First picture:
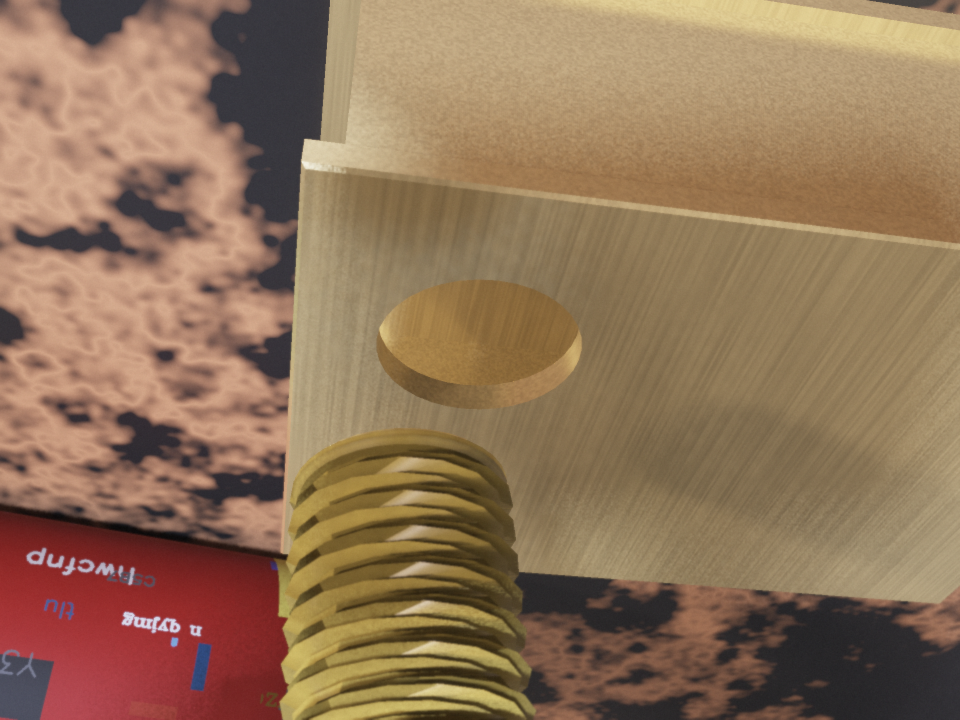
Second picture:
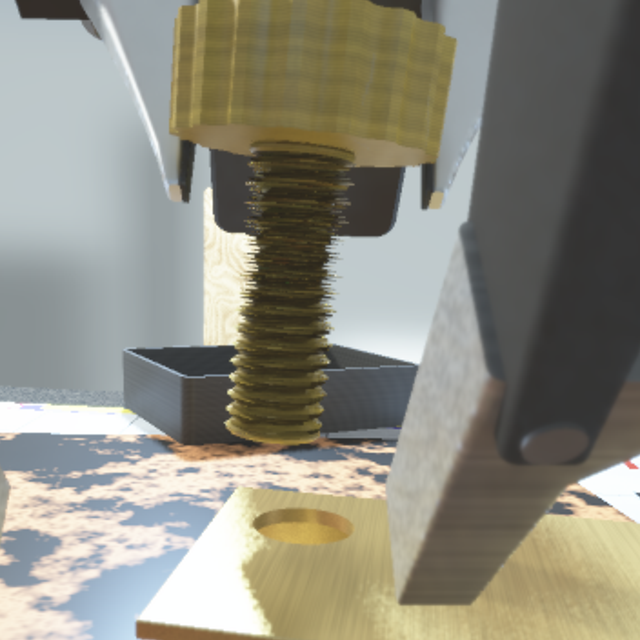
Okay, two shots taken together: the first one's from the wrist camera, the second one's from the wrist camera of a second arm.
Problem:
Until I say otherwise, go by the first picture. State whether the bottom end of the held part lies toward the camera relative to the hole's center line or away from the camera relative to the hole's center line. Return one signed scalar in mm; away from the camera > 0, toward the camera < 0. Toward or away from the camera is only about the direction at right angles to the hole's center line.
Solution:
-3.2
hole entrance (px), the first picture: (479, 349)
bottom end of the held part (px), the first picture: (400, 485)
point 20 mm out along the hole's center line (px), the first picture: (480, 518)
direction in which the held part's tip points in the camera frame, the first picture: [-0.07, -0.78, 0.62]
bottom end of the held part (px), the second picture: (272, 432)
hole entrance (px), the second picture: (303, 525)
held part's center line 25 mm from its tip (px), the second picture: (286, 305)
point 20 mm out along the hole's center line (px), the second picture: (308, 431)
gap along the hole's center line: 18.6 mm
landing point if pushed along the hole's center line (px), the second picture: (269, 518)
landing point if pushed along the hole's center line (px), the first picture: (408, 328)
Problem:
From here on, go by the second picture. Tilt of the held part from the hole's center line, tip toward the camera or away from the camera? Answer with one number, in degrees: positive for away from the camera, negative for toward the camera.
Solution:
0
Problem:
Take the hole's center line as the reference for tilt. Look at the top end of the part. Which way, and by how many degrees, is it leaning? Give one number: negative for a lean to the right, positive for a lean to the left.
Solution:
-4°
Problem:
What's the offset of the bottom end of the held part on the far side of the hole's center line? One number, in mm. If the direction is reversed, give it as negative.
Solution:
3.3
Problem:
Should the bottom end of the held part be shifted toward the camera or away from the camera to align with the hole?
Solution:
toward
